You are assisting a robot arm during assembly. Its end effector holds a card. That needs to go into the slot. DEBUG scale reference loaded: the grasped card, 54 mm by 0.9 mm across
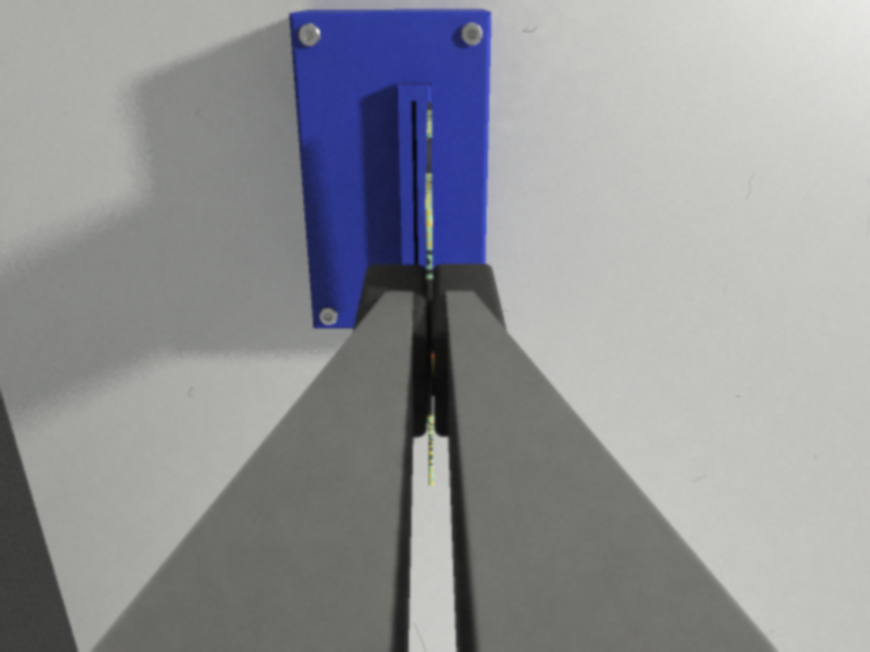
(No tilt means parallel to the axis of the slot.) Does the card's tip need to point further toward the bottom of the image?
Yes

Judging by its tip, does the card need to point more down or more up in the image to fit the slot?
down

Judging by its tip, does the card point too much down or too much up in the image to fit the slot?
up

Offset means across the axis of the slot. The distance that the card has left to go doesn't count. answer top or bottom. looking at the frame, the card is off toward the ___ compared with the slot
top

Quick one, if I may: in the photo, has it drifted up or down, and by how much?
Up, 1.7 mm

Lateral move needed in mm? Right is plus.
-4.3 mm
